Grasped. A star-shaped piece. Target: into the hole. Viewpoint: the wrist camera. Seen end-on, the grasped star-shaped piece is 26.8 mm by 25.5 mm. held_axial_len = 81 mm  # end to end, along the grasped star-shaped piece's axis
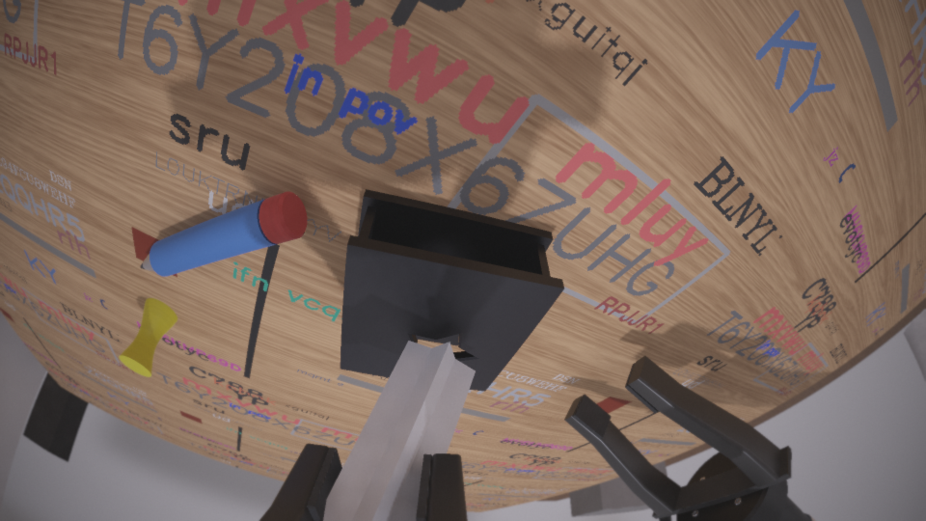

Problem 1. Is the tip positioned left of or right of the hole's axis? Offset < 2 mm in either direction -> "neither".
neither

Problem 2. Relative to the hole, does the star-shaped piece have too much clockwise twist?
No.

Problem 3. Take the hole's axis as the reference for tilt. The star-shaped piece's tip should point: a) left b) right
a

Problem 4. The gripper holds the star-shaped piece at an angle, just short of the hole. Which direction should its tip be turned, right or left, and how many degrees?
Left, 17 degrees

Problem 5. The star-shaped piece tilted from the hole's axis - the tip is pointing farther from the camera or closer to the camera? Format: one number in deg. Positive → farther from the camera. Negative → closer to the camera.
7

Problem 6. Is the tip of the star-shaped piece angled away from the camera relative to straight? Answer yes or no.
yes

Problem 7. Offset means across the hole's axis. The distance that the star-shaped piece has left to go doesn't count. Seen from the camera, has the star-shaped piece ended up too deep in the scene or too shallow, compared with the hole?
Too shallow

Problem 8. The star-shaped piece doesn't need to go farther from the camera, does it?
Yes, it does.

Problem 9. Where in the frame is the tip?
(438, 362)

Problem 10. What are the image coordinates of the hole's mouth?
(438, 352)

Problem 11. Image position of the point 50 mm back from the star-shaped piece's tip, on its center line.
(386, 482)

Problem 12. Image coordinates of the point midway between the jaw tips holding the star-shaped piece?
(383, 469)

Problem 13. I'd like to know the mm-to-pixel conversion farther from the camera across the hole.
1.3

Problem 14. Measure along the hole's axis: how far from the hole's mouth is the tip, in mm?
5.5 mm

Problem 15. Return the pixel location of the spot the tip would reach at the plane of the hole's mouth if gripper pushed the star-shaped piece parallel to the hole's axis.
(439, 349)
